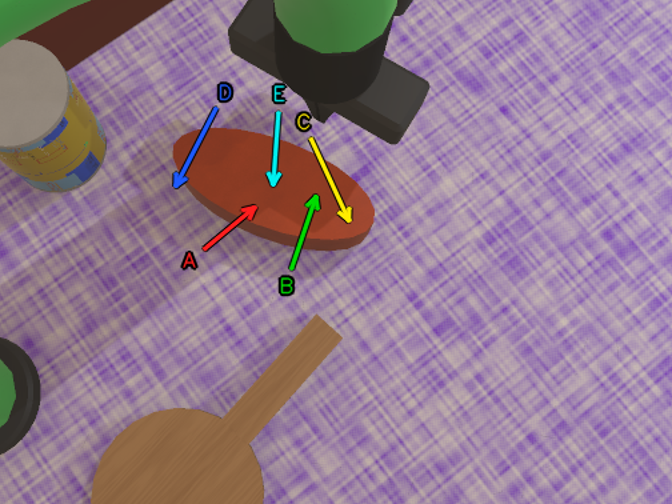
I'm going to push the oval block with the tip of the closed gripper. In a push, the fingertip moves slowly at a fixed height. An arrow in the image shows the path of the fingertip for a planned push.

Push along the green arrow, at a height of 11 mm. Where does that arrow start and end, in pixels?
From [291, 268] to [315, 196]

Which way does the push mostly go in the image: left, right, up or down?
up

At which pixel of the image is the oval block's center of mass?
[273, 190]

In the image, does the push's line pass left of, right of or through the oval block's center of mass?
Right of it

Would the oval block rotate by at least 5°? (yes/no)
yes
